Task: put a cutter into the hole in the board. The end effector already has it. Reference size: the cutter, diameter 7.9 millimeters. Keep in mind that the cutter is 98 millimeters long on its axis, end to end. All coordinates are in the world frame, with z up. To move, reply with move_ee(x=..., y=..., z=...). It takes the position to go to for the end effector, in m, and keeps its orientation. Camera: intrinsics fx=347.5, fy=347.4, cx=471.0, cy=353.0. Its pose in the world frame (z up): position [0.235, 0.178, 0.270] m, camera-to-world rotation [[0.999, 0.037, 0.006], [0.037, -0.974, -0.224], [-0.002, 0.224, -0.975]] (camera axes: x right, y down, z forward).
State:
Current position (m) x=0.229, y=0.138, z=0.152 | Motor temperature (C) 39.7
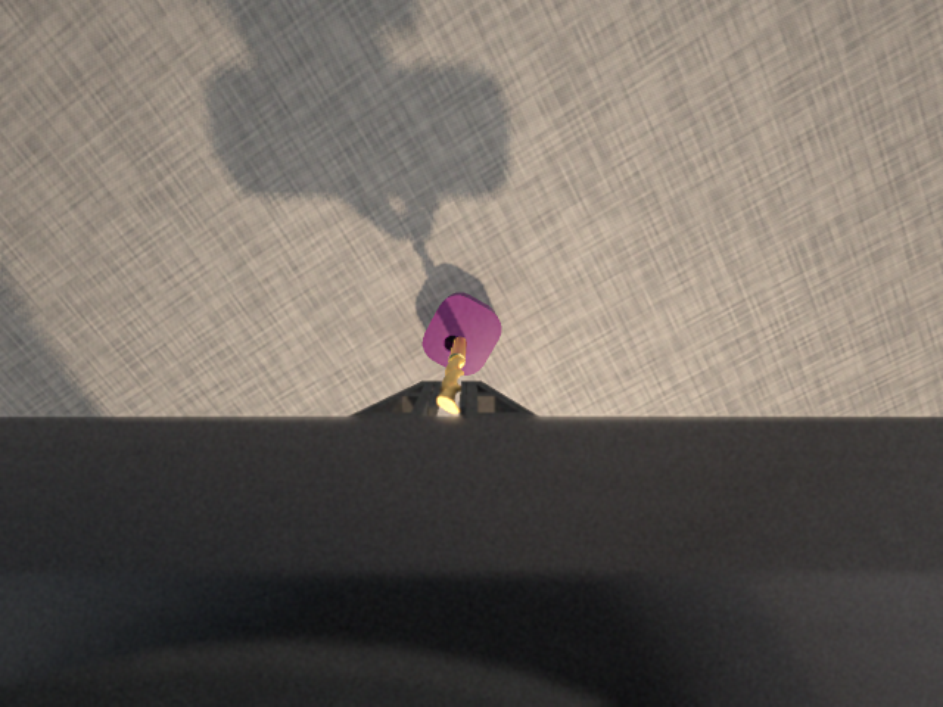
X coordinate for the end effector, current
0.229
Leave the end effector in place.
move_ee(x=0.229, y=0.138, z=0.152)
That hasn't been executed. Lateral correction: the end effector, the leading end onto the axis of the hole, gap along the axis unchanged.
move_ee(x=0.224, y=0.137, z=0.152)
